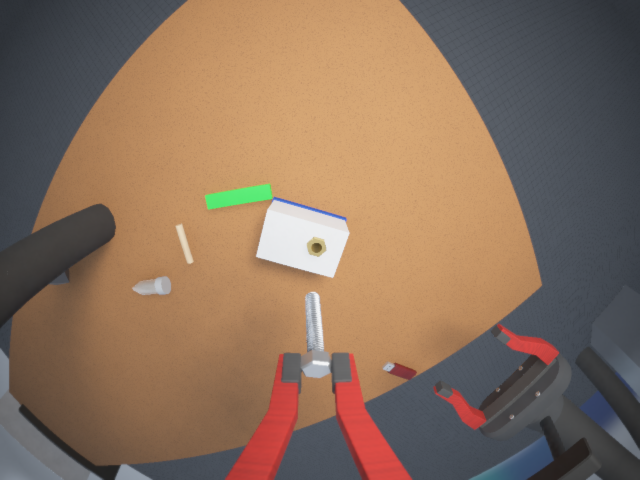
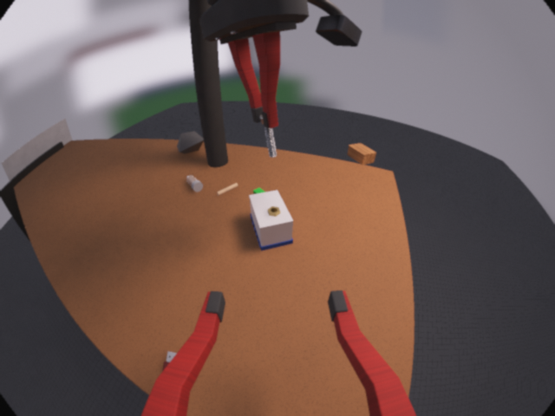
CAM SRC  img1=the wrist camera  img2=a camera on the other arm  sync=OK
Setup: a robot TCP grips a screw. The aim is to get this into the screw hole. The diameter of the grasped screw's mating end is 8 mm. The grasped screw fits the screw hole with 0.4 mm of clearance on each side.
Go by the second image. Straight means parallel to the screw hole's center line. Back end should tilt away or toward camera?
away

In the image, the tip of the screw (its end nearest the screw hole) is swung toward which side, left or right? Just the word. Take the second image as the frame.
right

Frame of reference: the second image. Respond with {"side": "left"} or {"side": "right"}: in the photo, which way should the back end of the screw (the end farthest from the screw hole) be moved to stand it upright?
{"side": "right"}

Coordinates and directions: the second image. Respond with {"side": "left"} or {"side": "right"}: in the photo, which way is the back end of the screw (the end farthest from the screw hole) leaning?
{"side": "left"}

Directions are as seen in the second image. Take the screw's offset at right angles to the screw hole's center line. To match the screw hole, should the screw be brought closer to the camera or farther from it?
Closer

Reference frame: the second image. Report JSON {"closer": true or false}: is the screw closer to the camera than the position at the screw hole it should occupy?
{"closer": false}

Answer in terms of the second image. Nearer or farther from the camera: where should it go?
nearer
